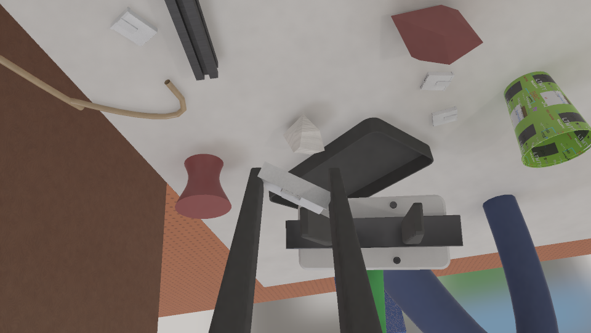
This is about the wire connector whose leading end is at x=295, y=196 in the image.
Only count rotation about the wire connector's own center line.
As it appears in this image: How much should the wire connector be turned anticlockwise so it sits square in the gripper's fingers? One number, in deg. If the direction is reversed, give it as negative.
+25
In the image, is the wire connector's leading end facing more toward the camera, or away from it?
Away
